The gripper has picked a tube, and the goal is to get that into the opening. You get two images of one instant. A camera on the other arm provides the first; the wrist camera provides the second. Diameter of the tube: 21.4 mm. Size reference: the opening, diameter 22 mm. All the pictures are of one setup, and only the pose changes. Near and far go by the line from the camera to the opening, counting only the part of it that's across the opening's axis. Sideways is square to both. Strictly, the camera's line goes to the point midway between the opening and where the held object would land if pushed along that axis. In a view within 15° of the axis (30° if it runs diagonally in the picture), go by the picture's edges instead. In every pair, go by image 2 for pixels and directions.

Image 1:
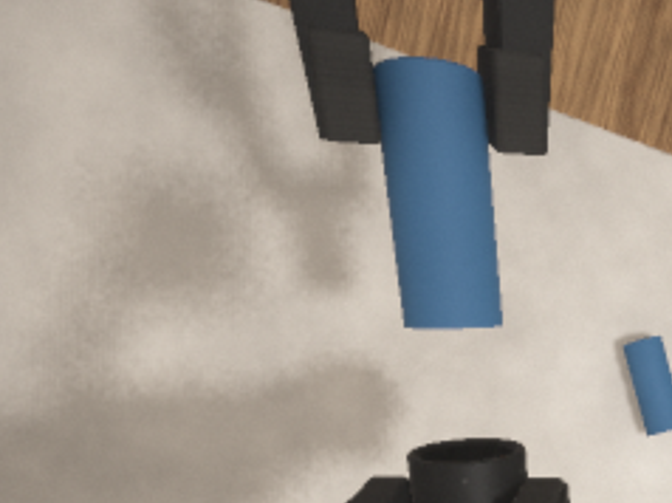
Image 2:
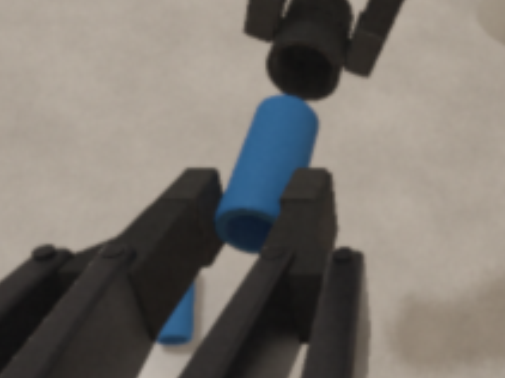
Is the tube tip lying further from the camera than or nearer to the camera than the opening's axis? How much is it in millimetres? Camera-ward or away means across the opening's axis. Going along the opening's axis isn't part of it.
0 mm
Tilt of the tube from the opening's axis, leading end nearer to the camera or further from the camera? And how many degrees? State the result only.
0°

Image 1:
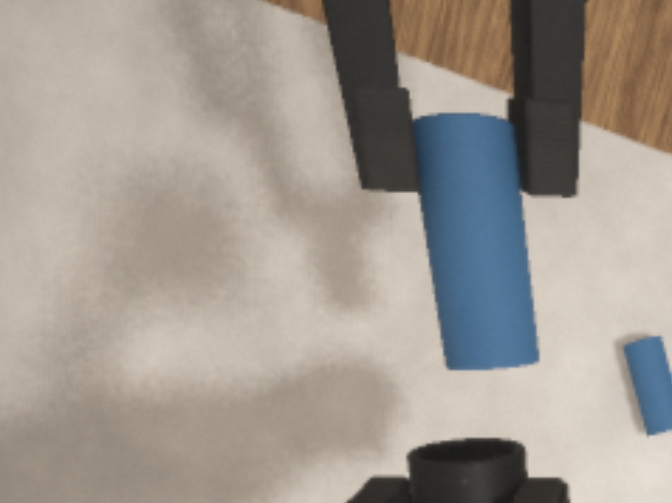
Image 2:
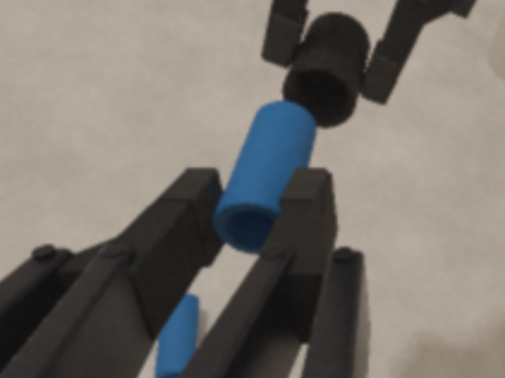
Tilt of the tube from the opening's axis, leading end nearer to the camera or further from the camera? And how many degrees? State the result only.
further, 1°

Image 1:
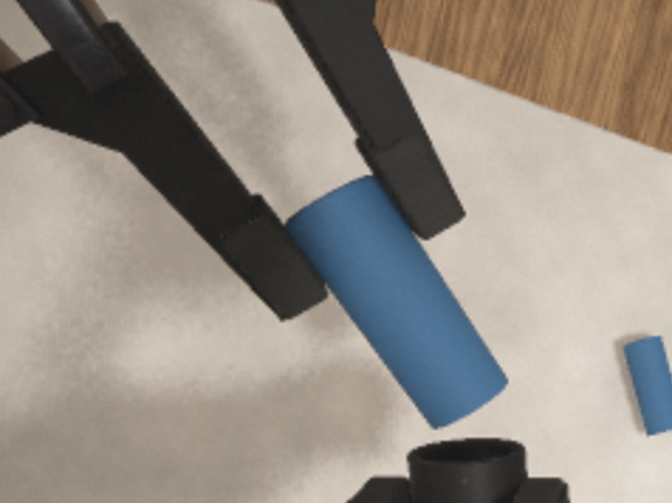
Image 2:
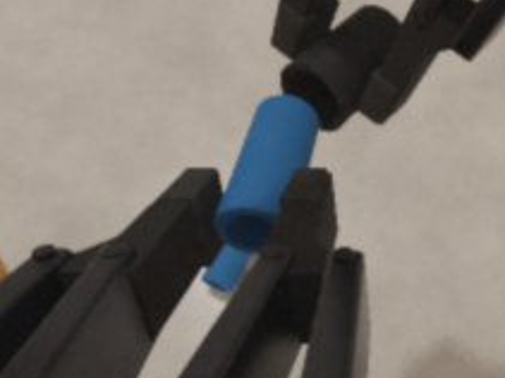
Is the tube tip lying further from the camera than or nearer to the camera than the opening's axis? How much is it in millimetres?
further, 3 mm
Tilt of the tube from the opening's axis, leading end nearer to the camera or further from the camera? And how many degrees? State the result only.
further, 22°

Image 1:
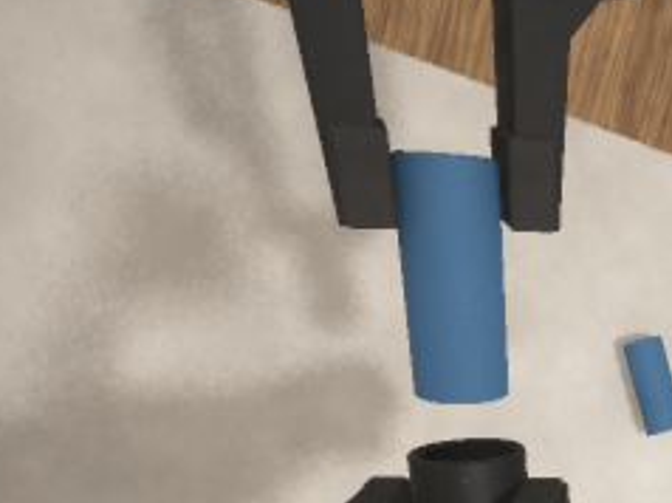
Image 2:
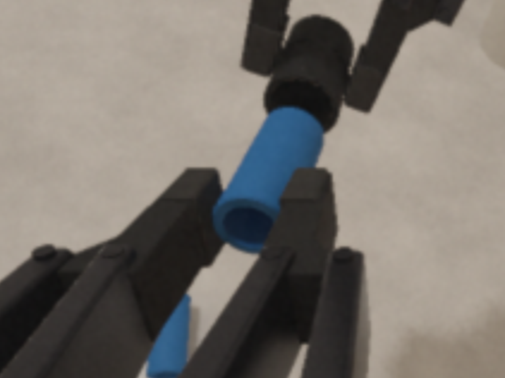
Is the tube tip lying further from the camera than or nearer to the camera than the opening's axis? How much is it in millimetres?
further, 2 mm
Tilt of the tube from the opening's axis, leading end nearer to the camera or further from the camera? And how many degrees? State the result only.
further, 6°

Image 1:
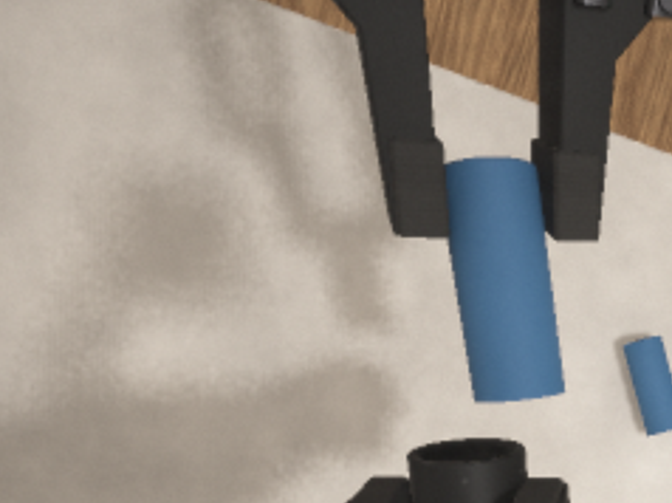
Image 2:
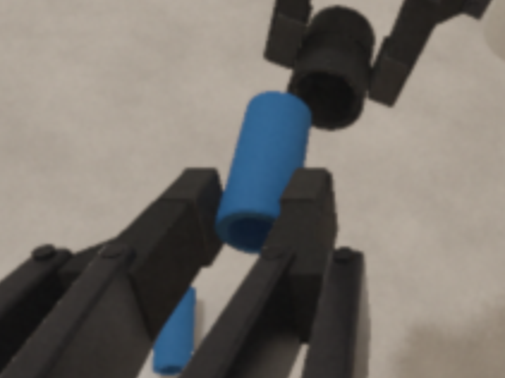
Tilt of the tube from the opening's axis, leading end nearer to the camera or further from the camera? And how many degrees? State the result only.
nearer, 3°

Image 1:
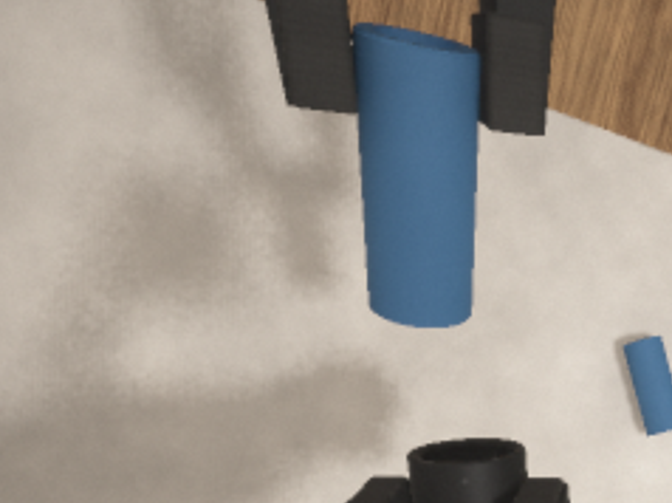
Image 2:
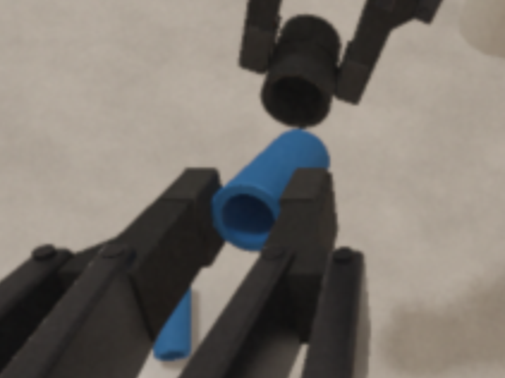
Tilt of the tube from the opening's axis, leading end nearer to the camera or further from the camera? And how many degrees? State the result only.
further, 20°
